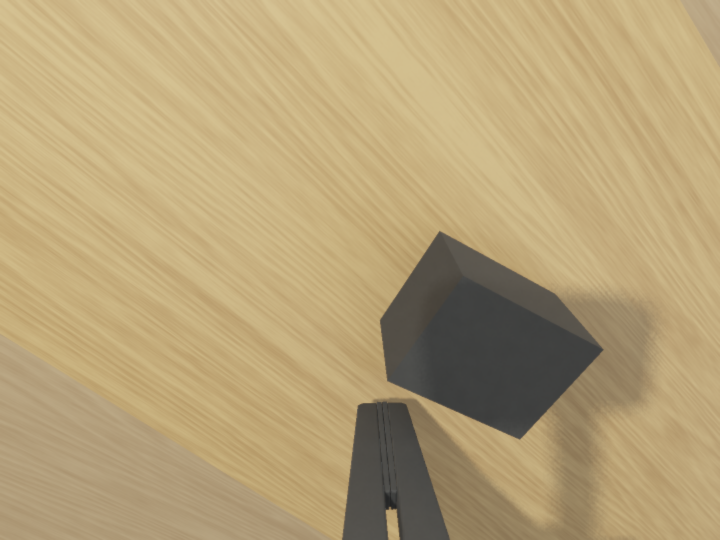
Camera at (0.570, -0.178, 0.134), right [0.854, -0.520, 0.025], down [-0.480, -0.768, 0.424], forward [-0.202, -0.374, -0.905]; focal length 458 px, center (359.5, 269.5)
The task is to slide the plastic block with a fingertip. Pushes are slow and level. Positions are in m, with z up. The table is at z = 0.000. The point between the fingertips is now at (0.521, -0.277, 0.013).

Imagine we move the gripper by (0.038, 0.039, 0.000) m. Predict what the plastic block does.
It slides, and turns clockwise by about 55° (seen from above).

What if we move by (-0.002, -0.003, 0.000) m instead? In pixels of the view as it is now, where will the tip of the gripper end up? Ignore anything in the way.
(380, 419)

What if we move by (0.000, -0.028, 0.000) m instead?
(420, 460)
